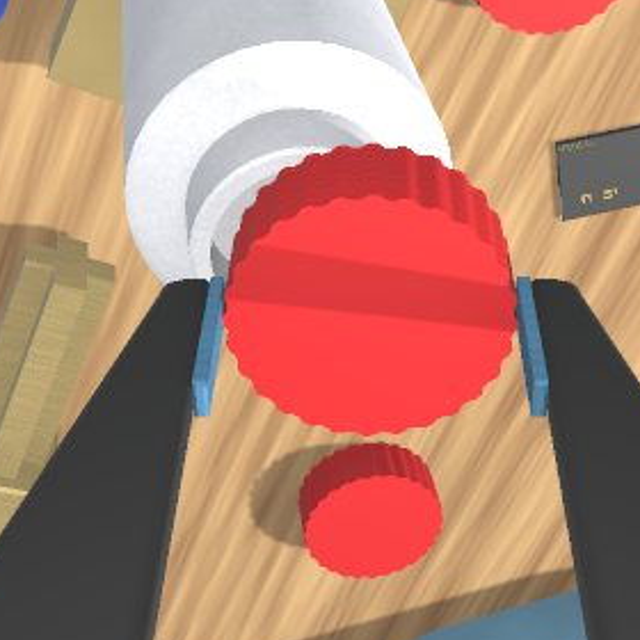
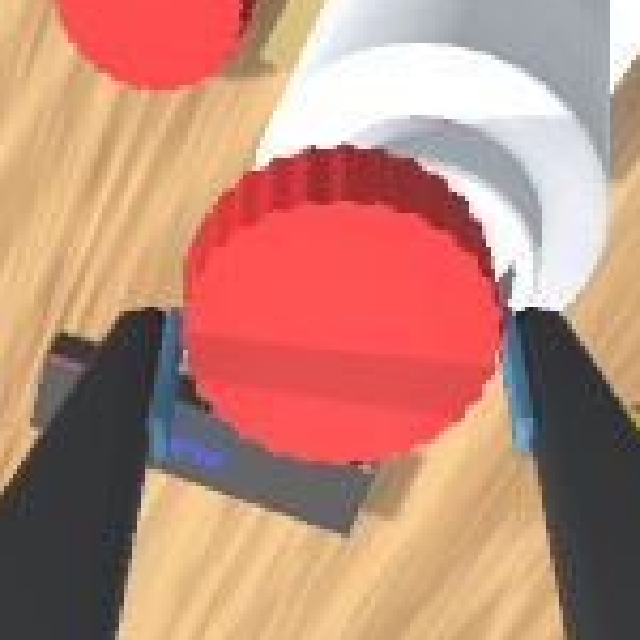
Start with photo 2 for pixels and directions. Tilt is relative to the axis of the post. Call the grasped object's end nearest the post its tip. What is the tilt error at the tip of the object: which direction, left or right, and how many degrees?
Left, 9.3°

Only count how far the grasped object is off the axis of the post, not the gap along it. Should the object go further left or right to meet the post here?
right

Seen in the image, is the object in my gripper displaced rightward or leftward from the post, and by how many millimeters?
Leftward, 9.5 mm

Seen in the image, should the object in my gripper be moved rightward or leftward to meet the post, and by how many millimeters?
Rightward, 9.5 mm
